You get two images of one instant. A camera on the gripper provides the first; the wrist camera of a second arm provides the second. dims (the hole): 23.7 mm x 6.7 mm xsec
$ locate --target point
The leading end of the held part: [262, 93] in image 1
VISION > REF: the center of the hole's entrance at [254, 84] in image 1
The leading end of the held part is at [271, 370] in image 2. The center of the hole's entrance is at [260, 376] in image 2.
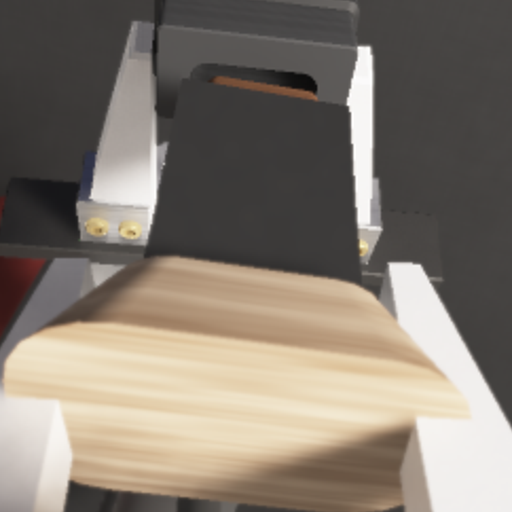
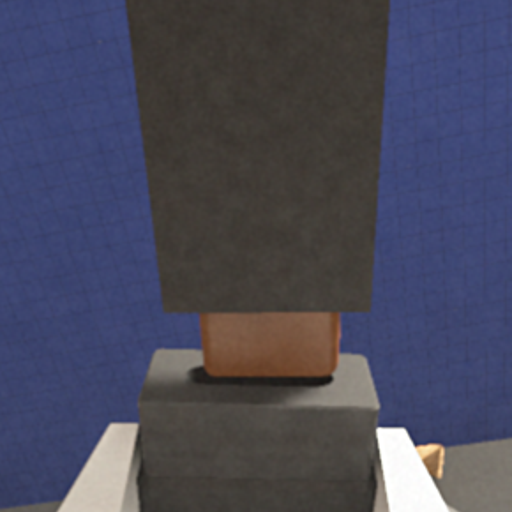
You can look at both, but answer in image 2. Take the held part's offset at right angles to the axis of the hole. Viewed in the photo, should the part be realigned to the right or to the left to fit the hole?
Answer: Left

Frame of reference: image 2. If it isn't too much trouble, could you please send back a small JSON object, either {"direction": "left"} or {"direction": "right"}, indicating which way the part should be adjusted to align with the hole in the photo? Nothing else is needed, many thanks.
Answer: {"direction": "left"}

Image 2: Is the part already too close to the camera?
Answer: Yes

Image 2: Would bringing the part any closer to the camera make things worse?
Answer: Yes

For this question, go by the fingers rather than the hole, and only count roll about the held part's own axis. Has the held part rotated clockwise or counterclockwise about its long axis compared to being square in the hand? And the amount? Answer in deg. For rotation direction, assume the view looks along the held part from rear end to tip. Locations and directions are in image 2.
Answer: clockwise, 7 deg

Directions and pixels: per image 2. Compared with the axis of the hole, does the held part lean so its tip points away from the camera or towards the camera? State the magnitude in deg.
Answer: towards, 1 deg

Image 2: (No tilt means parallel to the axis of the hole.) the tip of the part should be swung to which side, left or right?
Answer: left
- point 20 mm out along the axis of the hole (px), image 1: [254, 150]
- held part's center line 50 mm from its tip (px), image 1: [248, 285]
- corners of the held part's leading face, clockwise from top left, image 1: [210, 74], [317, 92], [312, 110], [208, 93]
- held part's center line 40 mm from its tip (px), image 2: [262, 72]
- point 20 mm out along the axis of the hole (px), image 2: [262, 248]
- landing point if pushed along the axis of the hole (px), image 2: [270, 378]
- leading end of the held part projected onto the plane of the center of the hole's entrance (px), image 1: [262, 88]

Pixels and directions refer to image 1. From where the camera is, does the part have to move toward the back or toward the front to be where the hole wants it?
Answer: front
